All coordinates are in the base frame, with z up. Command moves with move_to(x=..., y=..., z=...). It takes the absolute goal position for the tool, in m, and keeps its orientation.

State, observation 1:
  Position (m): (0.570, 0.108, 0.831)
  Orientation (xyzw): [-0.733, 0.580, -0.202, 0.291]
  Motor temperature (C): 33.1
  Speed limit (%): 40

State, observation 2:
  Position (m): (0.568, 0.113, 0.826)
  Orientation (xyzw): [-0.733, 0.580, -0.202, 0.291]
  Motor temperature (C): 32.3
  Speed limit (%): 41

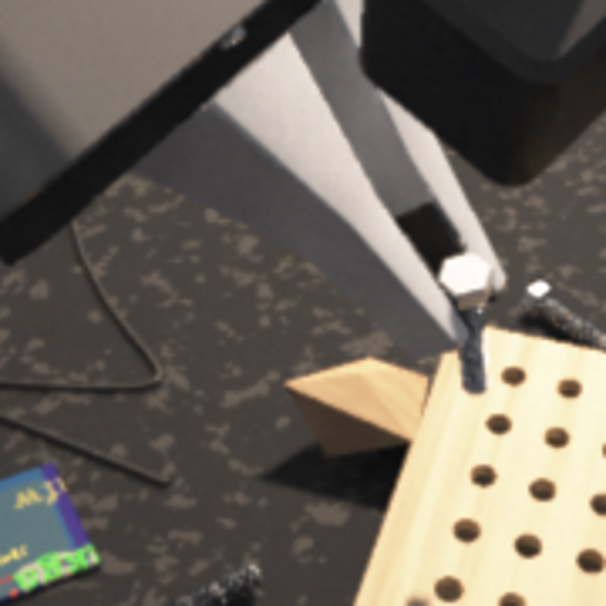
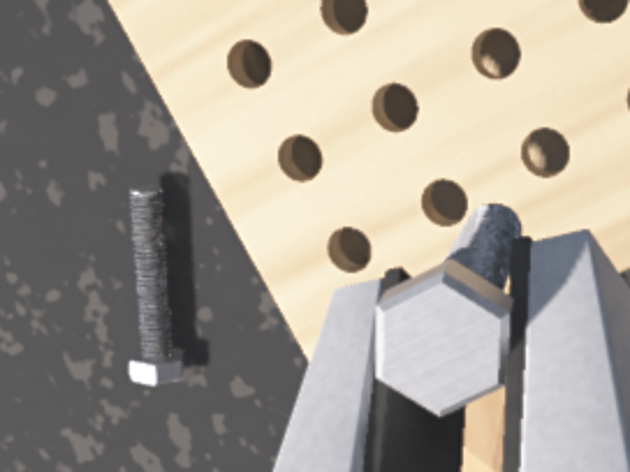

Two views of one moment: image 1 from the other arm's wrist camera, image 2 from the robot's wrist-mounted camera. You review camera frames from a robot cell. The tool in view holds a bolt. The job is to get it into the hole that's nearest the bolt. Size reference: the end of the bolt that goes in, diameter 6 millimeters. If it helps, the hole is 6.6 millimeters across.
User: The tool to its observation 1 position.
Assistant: move_to(x=0.570, y=0.108, z=0.831)
